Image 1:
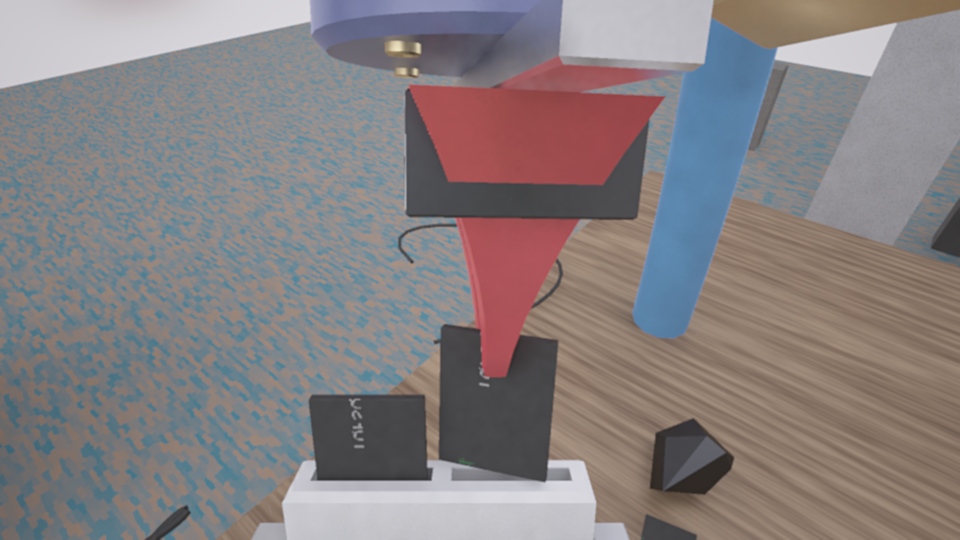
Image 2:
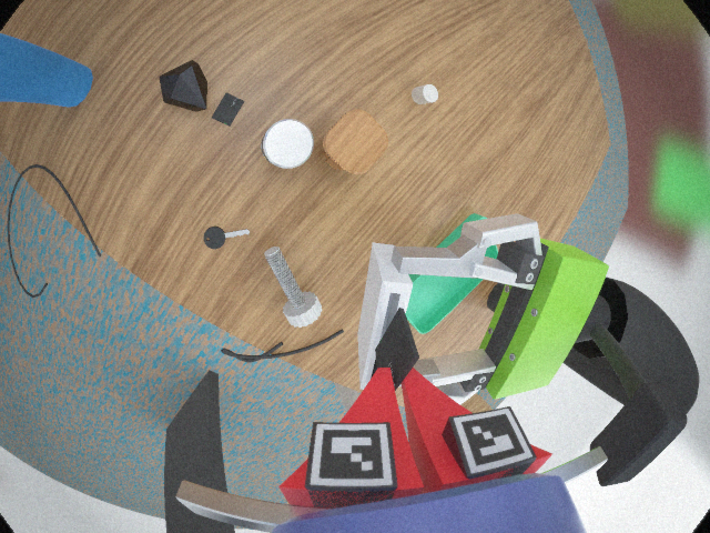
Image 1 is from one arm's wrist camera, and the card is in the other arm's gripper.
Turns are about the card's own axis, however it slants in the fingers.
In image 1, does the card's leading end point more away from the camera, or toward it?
Away

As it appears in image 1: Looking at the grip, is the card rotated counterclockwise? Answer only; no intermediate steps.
No

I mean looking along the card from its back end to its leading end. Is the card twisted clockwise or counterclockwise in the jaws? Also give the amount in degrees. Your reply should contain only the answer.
Clockwise, 23°

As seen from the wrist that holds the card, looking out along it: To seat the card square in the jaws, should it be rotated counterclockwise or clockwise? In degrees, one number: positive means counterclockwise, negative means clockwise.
23

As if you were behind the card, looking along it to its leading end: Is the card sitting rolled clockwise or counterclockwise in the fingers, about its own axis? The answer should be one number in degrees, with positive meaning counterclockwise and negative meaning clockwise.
-23
